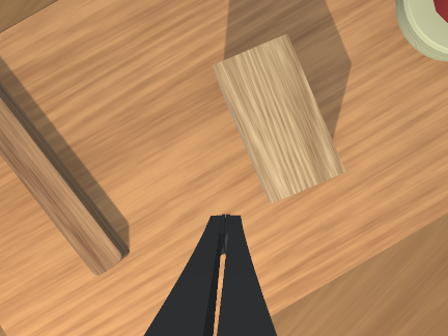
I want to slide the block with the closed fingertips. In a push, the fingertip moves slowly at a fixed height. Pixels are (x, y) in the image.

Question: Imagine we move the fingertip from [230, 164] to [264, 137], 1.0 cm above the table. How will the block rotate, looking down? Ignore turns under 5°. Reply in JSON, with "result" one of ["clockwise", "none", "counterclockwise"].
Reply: {"result": "none"}
